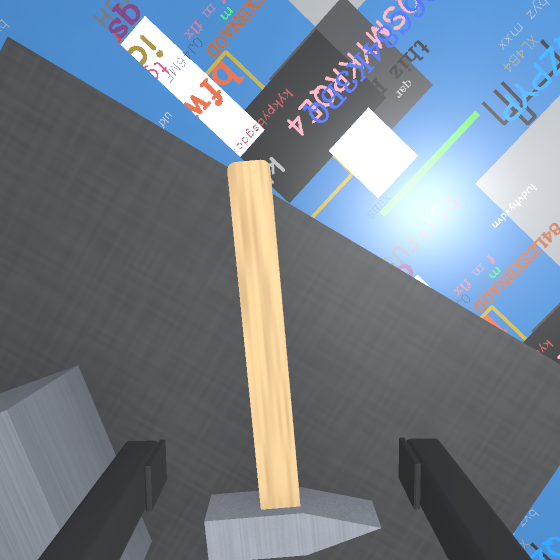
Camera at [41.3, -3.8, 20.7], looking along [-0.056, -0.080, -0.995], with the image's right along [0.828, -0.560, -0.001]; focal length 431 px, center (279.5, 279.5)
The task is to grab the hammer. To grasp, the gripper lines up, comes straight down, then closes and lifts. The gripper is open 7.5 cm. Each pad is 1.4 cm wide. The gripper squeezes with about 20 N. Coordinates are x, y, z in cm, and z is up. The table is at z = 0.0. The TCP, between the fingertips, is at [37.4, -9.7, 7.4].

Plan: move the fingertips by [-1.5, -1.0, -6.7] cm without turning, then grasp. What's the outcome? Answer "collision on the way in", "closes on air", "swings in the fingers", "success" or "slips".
success
